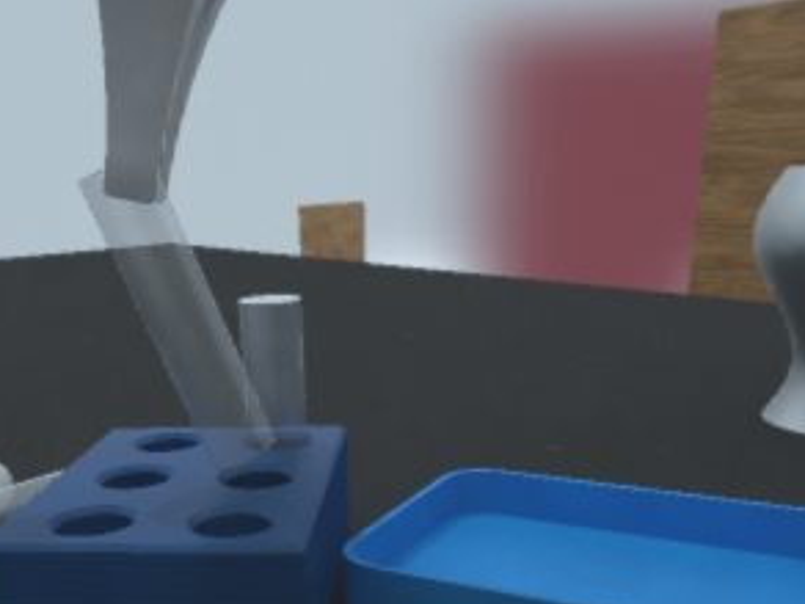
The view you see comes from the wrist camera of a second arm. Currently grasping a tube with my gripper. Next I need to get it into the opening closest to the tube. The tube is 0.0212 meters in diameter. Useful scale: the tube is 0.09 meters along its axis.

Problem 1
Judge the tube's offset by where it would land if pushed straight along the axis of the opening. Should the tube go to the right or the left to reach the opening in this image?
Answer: The right
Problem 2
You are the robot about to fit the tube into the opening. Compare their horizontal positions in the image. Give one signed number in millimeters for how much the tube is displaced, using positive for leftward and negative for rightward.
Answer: +3.6 mm
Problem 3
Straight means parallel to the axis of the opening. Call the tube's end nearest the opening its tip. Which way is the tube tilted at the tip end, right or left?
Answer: Right
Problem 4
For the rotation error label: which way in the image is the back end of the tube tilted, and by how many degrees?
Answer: Left, 20°
